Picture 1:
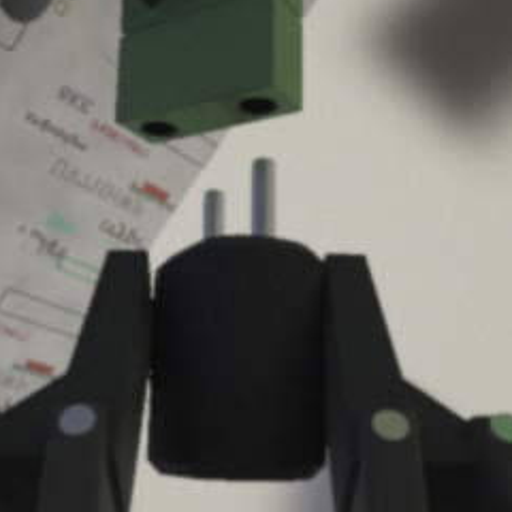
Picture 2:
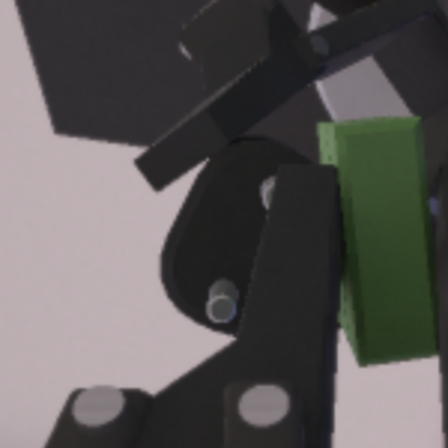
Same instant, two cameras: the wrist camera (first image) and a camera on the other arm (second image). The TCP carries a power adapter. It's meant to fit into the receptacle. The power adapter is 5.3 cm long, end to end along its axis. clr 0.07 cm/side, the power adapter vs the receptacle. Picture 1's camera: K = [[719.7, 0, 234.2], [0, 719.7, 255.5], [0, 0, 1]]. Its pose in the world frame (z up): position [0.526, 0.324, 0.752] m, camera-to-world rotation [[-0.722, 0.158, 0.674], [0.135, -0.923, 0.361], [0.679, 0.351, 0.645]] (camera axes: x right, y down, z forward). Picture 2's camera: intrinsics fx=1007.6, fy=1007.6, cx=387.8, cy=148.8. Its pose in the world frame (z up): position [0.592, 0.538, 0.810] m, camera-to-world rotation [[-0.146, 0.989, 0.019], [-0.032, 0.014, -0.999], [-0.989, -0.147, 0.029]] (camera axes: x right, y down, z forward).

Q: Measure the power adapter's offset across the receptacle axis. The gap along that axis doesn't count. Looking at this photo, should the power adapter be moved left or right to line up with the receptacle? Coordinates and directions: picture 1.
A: It should be moved left.
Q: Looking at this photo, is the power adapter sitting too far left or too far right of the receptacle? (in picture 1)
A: It's sitting too far right.
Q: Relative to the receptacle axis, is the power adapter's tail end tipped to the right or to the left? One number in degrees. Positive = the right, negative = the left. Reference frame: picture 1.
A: 0
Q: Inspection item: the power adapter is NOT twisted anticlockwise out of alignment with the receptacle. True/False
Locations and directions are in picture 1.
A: False
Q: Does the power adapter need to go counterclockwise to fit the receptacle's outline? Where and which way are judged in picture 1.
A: No
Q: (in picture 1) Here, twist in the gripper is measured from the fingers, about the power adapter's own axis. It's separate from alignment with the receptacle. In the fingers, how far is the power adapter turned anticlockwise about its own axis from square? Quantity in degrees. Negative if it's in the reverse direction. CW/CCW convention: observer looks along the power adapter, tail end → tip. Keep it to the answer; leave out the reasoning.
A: -28
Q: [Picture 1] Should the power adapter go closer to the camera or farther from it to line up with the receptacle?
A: Closer
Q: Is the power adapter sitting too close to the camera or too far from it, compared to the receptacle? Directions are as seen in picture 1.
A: Too far
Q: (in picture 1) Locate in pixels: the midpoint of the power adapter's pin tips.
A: (237, 177)
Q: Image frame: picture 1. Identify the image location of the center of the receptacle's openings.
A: (206, 118)
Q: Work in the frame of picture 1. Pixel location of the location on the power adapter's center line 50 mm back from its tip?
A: (233, 456)
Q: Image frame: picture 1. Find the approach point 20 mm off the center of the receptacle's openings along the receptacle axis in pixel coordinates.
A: (203, 235)
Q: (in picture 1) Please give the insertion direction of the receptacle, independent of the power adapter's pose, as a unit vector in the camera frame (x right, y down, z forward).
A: [0.02, -0.97, 0.25]
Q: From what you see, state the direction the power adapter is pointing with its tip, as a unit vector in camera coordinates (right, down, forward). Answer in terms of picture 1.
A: [0.02, -0.97, 0.25]
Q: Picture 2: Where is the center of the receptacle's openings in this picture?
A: (362, 217)
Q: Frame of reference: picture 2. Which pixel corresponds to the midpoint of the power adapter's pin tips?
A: (249, 253)
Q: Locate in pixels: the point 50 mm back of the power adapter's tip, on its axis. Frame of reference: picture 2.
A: (248, 218)
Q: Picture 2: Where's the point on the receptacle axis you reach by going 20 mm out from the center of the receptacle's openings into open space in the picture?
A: (349, 204)
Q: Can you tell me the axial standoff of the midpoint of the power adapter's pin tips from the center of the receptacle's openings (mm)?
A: 3.7 mm
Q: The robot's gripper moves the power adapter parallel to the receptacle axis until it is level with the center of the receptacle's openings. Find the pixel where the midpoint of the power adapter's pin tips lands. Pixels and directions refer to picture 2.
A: (249, 256)
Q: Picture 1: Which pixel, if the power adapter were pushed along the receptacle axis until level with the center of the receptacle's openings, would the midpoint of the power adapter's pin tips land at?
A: (238, 158)
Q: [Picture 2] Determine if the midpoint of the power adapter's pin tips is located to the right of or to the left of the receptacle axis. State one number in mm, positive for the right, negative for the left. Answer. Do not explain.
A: -17.0
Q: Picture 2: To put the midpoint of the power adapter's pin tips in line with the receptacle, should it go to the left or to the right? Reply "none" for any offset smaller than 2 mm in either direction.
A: right
